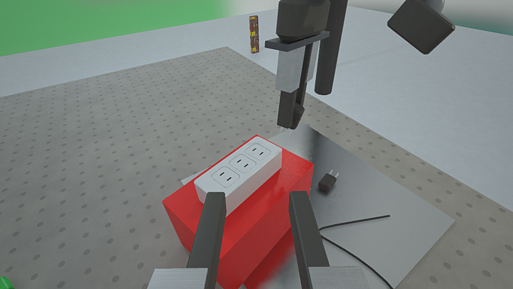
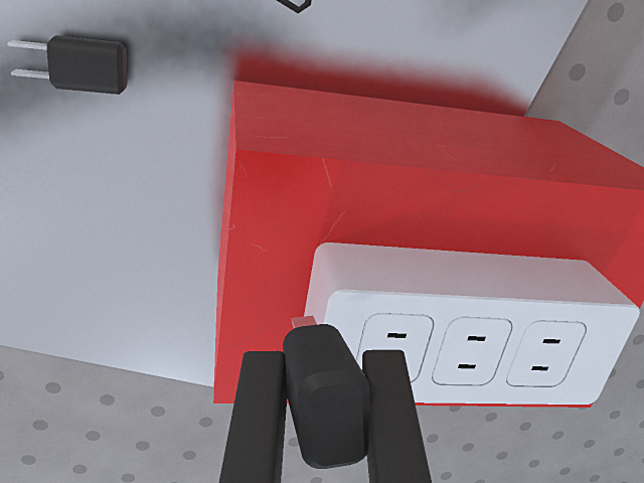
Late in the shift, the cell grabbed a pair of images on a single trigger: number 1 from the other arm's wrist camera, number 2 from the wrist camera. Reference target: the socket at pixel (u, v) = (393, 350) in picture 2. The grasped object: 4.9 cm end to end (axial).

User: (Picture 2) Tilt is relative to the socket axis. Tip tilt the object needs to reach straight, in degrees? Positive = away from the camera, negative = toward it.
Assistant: -15.3°
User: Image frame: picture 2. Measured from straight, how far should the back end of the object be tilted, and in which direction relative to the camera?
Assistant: 15.3°, away from the camera
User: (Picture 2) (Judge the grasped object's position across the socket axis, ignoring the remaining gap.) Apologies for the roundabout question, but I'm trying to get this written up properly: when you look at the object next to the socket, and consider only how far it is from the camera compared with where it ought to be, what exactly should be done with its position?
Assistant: Move it farther from the camera
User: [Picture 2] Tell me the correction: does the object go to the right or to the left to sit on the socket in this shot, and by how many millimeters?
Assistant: To the right, 26 millimeters
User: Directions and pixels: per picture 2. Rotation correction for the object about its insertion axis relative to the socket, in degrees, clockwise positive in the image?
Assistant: +9.4
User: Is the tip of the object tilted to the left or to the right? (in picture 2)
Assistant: The tip is tilted to the left.
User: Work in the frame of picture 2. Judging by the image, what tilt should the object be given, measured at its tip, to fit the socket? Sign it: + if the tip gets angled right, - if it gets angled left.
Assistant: 6.2°
